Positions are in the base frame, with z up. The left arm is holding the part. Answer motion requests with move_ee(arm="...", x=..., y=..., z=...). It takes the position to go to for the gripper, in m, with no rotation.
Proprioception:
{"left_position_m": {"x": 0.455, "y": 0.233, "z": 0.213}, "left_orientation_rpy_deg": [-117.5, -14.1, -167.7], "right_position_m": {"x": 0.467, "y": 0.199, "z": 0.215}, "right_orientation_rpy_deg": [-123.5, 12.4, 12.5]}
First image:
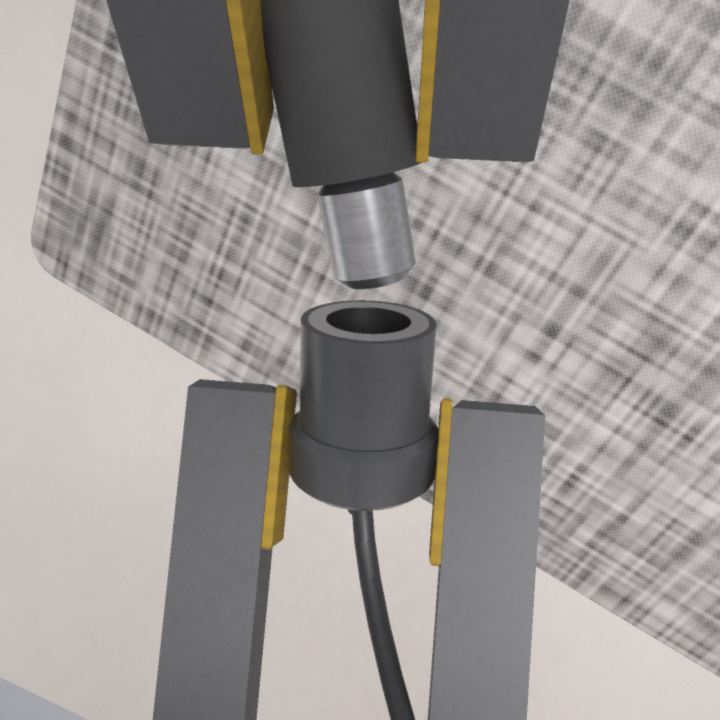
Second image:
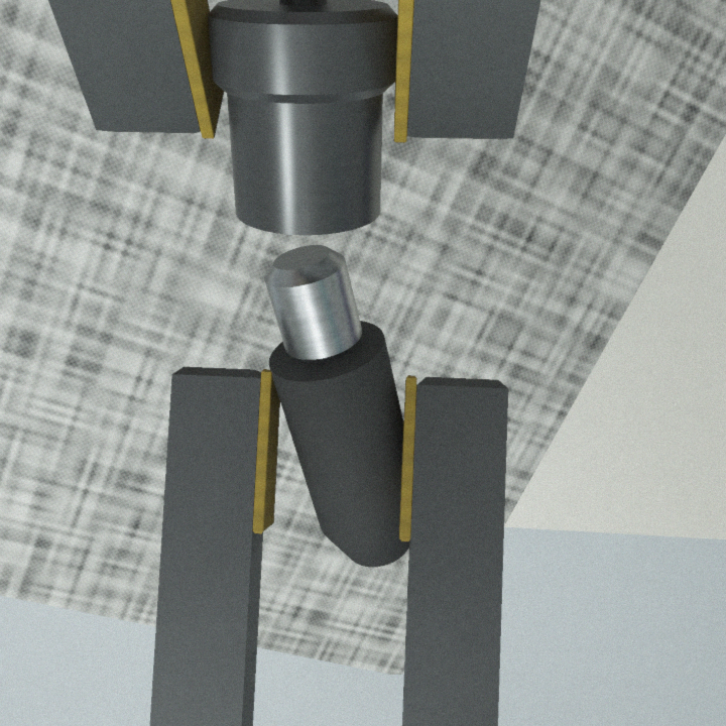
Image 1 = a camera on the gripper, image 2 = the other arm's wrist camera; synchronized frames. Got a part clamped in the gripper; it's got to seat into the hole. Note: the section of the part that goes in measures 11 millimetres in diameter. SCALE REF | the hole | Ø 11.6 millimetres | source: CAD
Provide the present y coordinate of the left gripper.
0.233 m
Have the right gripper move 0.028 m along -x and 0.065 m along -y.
move_ee(arm="right", x=0.439, y=0.134, z=0.215)
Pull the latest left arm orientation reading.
[-117.5, -14.1, -167.7]
